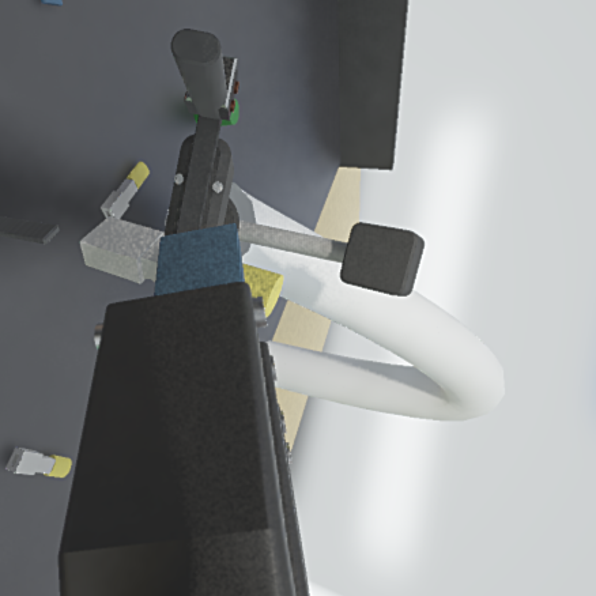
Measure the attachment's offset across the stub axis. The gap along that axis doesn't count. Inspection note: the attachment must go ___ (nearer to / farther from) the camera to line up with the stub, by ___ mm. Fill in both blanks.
Farther from, 4.8 mm
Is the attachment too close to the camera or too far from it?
Too close
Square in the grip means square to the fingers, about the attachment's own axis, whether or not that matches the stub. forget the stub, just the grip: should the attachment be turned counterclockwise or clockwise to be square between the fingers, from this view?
counterclockwise
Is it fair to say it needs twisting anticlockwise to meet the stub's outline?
Yes
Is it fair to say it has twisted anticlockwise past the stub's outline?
No
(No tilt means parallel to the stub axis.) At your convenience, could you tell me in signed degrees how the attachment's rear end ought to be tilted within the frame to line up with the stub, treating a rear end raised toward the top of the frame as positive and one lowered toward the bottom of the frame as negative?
+7°
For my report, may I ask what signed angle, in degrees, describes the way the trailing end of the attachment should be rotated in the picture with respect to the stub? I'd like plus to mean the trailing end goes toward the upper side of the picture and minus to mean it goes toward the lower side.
+7°
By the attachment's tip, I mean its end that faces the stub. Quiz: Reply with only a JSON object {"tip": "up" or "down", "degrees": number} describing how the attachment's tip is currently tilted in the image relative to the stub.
{"tip": "up", "degrees": 7}
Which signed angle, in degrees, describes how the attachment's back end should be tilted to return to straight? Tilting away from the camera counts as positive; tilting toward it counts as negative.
-5°
